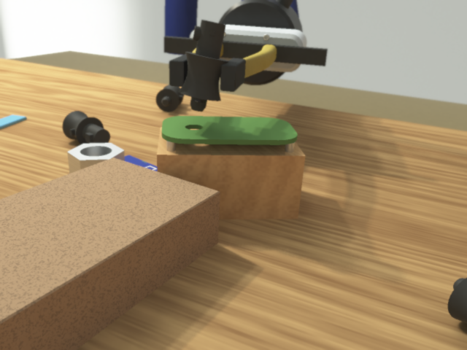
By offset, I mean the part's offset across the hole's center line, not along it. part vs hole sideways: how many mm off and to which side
1.5 mm, right

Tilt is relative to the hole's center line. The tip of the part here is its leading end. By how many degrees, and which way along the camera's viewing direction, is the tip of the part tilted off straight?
5.7° toward the camera

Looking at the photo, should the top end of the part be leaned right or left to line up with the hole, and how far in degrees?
Left, 9.6°
